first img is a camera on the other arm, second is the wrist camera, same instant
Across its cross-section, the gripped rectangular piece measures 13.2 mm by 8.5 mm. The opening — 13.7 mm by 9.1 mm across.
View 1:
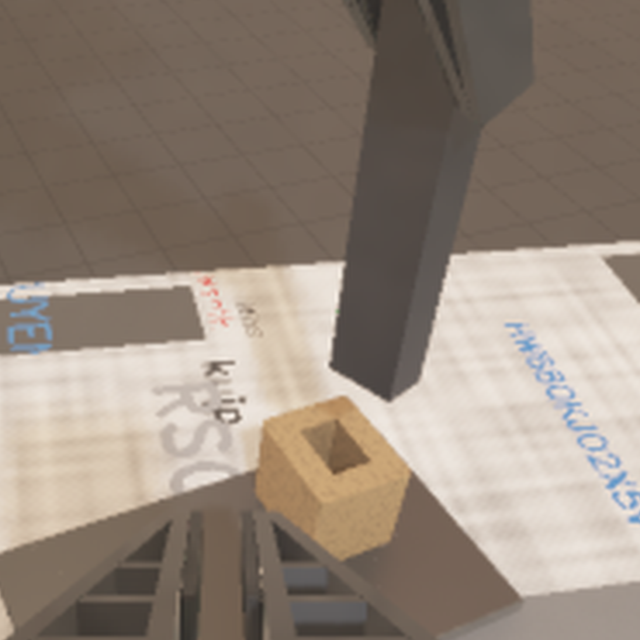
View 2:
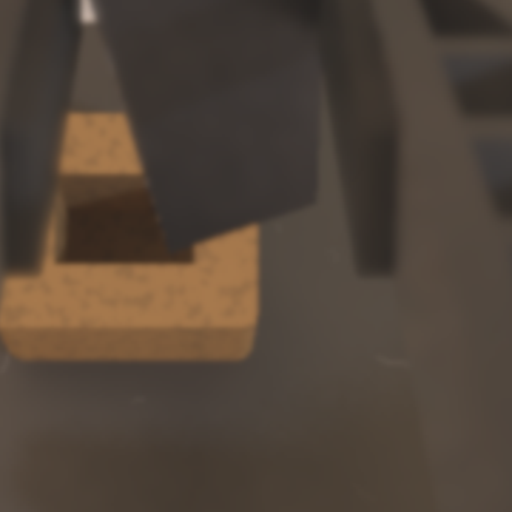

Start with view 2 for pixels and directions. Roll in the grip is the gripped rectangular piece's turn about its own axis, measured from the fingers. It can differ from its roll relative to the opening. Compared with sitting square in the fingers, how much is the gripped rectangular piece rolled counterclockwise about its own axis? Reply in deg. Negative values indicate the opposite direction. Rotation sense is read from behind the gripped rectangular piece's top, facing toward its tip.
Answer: +19
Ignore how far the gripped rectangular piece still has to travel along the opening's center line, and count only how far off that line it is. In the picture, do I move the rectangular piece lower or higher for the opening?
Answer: Move it higher in the picture.
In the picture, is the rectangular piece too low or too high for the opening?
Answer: It's too low in the picture.
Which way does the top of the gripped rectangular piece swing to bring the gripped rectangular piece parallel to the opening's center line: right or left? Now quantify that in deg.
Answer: Right, 3°
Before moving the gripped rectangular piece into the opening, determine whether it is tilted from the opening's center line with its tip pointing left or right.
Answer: Right
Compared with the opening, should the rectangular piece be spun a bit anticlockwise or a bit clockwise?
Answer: clockwise
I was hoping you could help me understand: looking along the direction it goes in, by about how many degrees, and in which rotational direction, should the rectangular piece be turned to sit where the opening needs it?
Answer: 19° clockwise
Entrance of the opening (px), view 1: (335, 446)
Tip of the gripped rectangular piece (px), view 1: (373, 377)
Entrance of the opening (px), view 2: (124, 218)
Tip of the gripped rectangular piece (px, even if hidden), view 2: (227, 183)
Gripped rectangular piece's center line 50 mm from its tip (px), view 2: (201, 2)
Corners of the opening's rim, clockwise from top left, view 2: (55, 173), (195, 173), (195, 265), (53, 265)
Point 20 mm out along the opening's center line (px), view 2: (117, 171)
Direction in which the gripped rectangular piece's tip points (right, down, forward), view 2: [0.05, 0.34, 0.94]
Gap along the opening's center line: 26 mm
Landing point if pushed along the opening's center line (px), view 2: (224, 244)
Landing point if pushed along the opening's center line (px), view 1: (349, 481)
